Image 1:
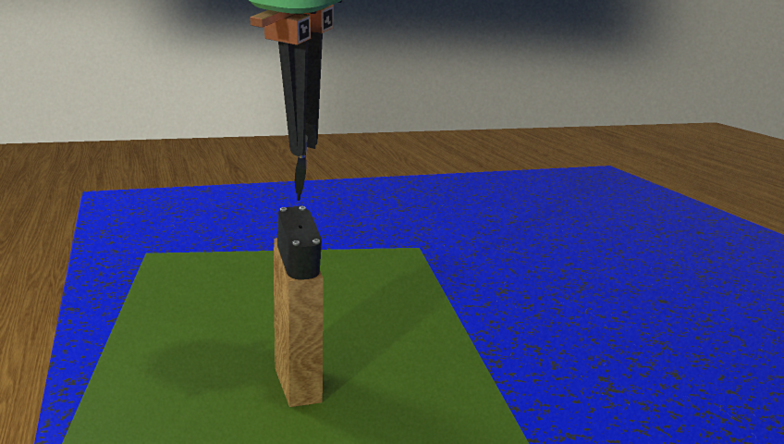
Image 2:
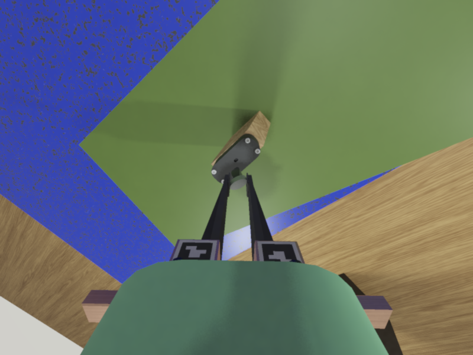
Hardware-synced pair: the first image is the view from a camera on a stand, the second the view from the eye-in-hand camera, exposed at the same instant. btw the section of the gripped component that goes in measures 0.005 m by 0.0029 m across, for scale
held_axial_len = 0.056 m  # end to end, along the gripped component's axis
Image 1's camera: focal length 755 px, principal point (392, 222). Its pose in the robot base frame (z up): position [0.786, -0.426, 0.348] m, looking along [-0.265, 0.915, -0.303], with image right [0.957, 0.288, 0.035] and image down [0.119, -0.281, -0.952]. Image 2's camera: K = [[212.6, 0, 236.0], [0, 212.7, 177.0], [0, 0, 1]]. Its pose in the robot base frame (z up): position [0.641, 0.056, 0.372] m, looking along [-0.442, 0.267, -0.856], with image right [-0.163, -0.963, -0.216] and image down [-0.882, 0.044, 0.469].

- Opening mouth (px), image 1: (300, 226)
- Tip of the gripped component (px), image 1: (298, 199)
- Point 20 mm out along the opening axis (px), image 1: (301, 205)
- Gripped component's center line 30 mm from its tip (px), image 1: (300, 167)
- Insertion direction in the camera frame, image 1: [-0.10, 0.86, 0.50]
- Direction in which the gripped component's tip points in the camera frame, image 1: [-0.14, 0.80, 0.59]
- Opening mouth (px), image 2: (235, 160)
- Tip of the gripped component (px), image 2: (236, 168)
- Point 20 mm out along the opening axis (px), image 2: (234, 165)
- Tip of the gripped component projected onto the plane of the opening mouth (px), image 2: (237, 162)
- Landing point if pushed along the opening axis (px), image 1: (297, 226)
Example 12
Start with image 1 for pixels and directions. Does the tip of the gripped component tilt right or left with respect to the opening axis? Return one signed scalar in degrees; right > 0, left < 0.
-1.5
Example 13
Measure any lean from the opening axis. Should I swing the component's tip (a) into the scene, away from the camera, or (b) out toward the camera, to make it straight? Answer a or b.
b
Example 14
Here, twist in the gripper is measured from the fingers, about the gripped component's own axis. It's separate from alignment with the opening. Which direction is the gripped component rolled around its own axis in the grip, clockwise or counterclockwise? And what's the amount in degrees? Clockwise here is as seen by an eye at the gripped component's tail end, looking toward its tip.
Unclear from this view: somewhere between 13.0° counterclockwise and 68.0° counterclockwise. I'd look again from closer, or from another side.
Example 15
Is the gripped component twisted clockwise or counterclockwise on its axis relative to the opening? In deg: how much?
Unclear from this view: probably between 60.0° clockwise and 5.0° clockwise. A closer look or another angle would help.
